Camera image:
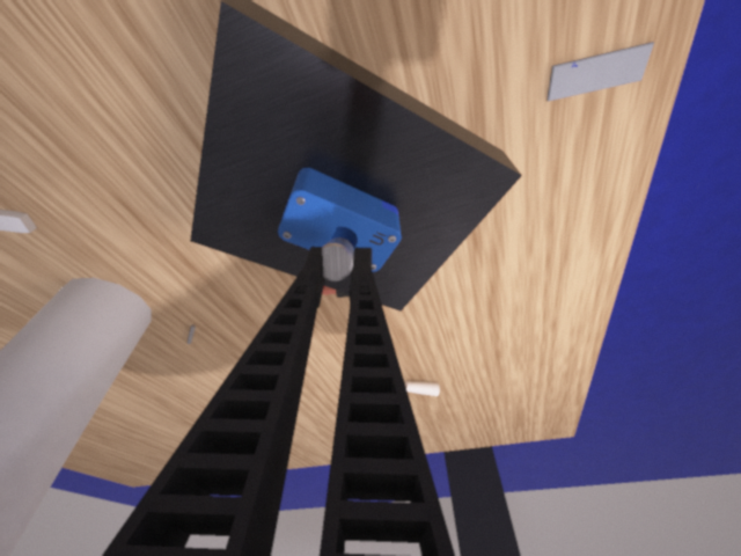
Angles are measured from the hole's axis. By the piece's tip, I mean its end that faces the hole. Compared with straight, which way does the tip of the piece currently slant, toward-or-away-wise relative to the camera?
Away from the camera
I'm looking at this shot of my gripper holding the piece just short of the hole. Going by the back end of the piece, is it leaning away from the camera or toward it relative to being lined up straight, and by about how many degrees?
Toward the camera, 33°
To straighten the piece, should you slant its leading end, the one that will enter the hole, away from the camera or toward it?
toward
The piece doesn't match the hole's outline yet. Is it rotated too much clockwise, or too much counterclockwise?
It's rotated too much counterclockwise.
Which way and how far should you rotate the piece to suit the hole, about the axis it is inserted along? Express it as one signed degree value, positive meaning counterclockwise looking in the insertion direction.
-28°
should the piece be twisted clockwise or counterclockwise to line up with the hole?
clockwise
